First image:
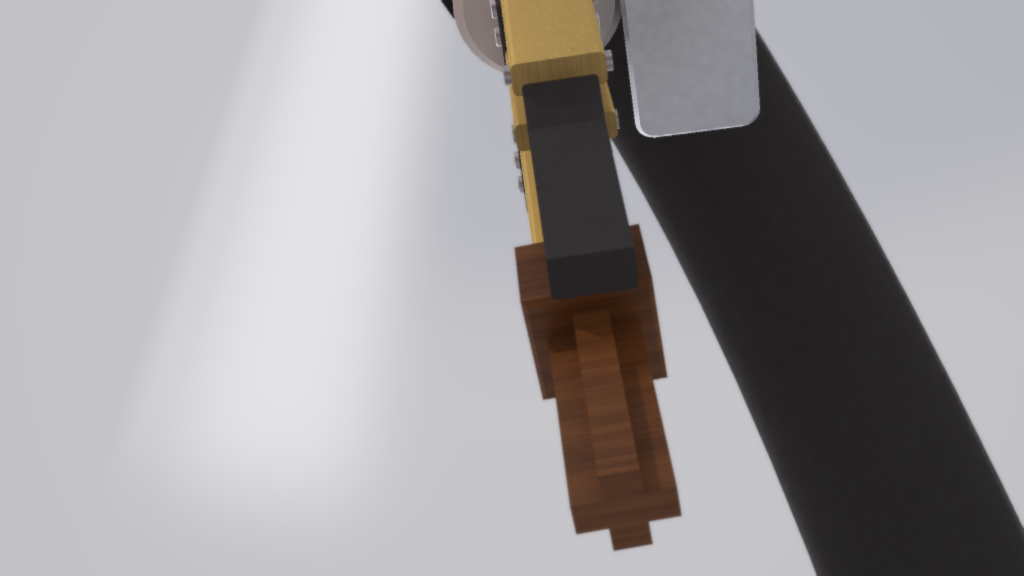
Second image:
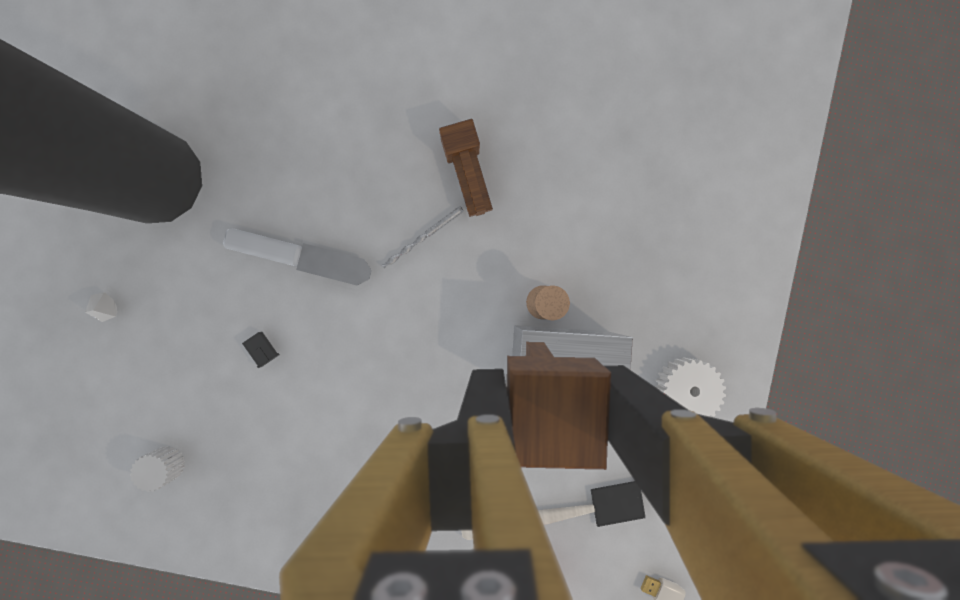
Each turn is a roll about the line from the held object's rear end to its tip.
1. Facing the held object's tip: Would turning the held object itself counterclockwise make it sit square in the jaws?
No
